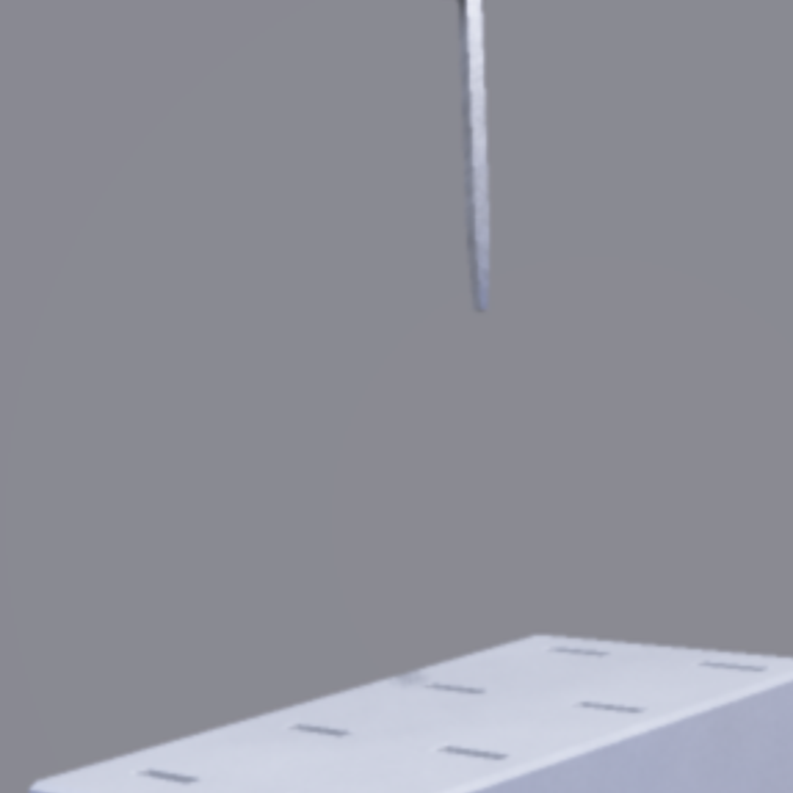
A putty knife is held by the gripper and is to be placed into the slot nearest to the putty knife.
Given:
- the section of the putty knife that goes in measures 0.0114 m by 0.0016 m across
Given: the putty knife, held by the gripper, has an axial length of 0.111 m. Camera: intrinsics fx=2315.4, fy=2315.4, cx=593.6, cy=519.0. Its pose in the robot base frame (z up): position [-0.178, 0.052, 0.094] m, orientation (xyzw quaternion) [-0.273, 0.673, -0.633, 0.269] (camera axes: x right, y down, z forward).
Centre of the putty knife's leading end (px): (480, 310)
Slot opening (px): (472, 751)
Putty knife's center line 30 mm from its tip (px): (471, 56)
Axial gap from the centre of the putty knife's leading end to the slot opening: 53.9 mm
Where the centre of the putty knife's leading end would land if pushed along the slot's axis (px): (529, 748)
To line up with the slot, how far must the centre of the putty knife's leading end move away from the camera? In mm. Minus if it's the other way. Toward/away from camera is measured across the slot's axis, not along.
2.1
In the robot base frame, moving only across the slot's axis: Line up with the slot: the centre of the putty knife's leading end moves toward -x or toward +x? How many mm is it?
+x, 6.2 mm
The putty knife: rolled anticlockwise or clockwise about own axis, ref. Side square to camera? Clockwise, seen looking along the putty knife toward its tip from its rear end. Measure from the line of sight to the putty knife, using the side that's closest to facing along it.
Anticlockwise
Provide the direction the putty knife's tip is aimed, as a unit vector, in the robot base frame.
[0.00, -0.02, -1.00]
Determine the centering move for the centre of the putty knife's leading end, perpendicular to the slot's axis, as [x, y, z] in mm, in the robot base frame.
[6.2, 3.9, -0.5]
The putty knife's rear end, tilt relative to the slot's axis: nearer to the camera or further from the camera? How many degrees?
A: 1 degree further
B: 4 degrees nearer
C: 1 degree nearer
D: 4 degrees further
D
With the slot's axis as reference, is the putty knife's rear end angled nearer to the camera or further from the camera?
Further
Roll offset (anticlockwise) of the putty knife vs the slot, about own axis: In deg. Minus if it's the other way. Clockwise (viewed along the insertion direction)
-37
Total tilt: 6 degrees
